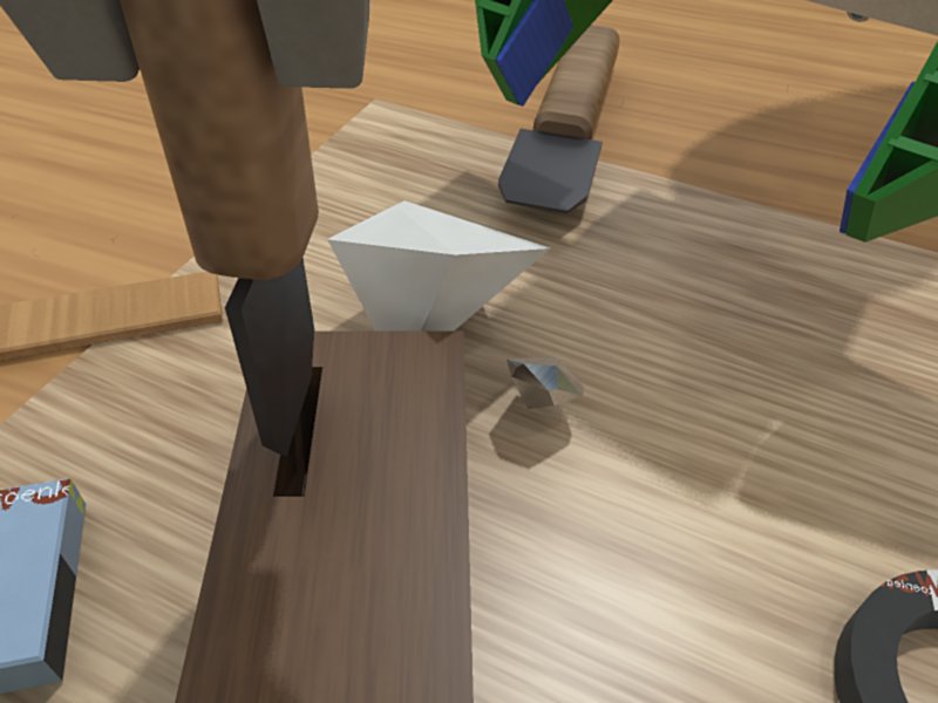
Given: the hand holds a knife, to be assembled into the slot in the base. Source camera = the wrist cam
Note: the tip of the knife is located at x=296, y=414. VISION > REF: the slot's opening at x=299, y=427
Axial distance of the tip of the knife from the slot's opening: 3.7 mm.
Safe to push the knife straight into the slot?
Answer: No. Roll the knife 7° anticlockwise, as seen from its back end. Then push it straight in.
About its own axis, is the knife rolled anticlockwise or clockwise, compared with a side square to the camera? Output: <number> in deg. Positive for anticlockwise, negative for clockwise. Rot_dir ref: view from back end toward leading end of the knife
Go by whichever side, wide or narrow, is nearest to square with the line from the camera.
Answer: -23
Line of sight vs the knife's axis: 40°
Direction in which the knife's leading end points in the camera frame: [-0.03, 0.69, 0.73]
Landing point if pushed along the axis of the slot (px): x=299, y=427
